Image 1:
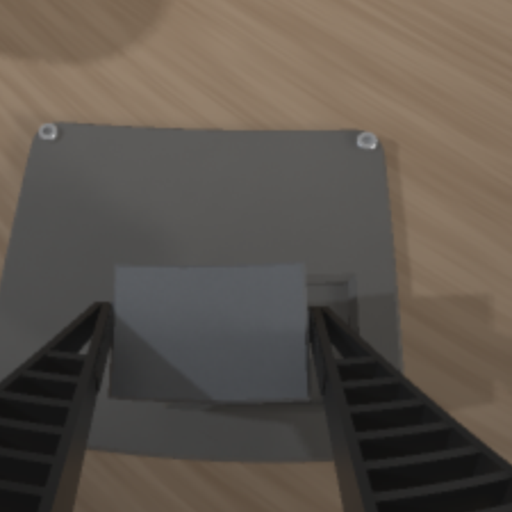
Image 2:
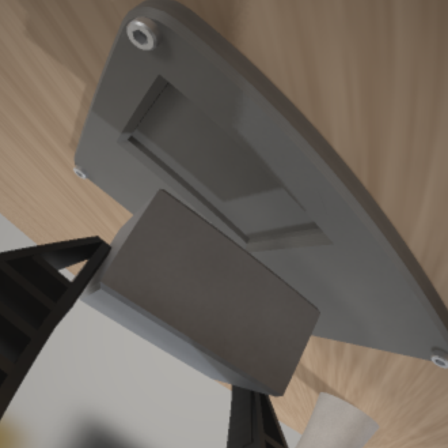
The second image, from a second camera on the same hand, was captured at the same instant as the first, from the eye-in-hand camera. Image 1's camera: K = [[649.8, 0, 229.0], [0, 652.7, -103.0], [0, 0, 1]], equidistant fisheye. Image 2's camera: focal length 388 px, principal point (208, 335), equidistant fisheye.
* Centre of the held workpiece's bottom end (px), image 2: (214, 263)
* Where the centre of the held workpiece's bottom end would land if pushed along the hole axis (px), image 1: (221, 353)
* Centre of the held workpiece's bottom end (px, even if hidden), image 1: (219, 342)
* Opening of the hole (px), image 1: (264, 342)

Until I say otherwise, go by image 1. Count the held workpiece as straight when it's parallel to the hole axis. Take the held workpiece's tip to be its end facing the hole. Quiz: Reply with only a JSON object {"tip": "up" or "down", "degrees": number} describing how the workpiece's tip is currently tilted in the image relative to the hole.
{"tip": "up", "degrees": 6}

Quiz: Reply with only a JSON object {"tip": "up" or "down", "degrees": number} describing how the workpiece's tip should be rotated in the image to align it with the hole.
{"tip": "down", "degrees": 6}
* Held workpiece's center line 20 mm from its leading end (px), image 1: (208, 333)

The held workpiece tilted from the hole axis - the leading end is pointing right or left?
Right

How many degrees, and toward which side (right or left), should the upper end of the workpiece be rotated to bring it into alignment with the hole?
4° to the right
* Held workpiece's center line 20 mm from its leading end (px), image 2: (170, 343)

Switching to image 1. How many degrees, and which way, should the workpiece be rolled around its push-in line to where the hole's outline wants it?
2° clockwise.

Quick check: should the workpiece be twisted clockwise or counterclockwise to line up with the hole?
clockwise
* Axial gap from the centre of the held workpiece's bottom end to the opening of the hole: 15.8 mm

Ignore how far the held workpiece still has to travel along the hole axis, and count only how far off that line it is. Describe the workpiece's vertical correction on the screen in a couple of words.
Move it up

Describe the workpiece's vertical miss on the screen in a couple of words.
Too far down
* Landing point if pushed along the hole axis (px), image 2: (251, 210)
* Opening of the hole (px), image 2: (212, 182)
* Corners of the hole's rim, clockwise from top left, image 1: (181, 279), (349, 280), (353, 403), (171, 401)
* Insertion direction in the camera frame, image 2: [0.55, -0.82, 0.13]
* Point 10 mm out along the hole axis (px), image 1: (264, 334)
